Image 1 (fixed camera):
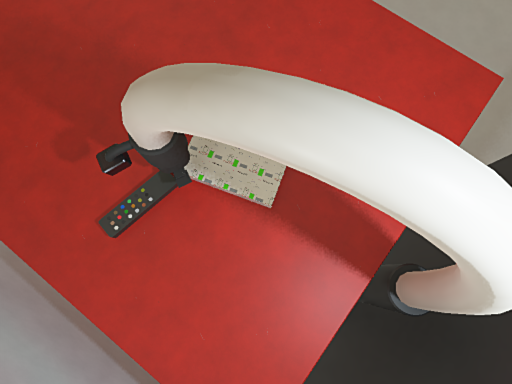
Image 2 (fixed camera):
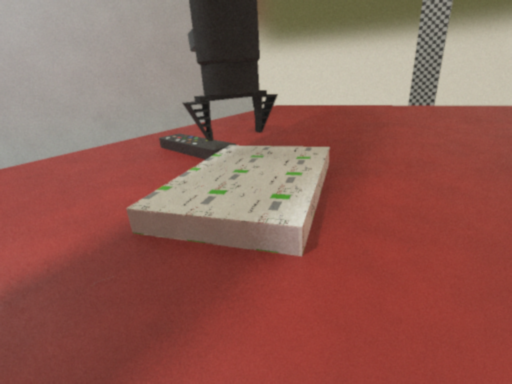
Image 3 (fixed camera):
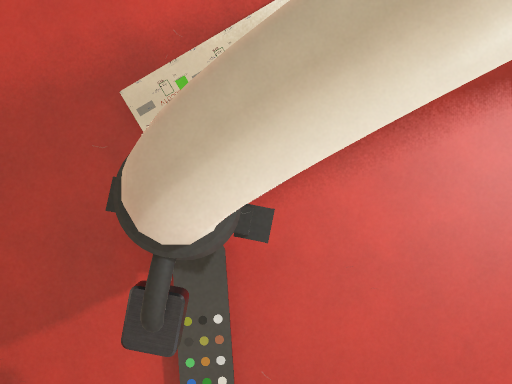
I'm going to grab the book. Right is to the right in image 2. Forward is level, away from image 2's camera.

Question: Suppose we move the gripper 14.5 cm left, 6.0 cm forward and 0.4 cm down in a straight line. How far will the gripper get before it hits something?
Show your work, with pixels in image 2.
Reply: Path of the gripper's tip: (235, 136) to (142, 136)
Height above the table: 3.4 cm to 3.0 cm
Nothing is in the way.
Answer: All the way
